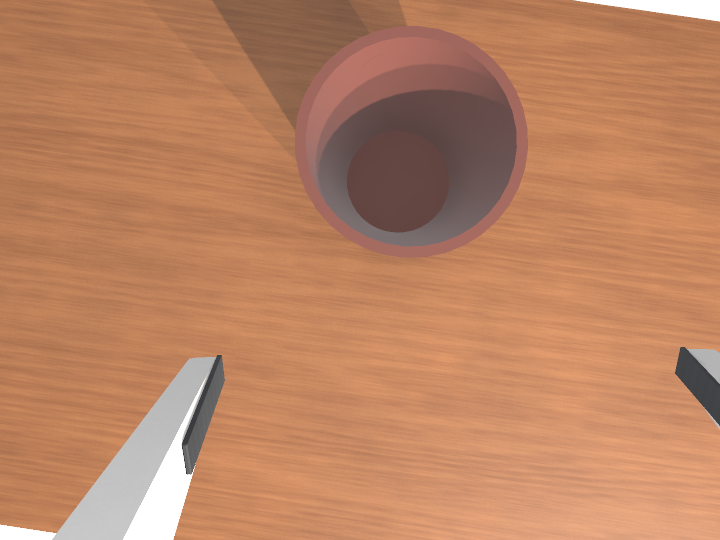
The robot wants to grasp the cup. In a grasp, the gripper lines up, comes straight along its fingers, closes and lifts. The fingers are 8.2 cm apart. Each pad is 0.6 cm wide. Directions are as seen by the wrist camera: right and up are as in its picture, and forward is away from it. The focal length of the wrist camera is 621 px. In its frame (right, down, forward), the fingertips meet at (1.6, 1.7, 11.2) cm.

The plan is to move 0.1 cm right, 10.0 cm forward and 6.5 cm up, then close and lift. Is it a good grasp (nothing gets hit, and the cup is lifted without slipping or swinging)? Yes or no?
Yes
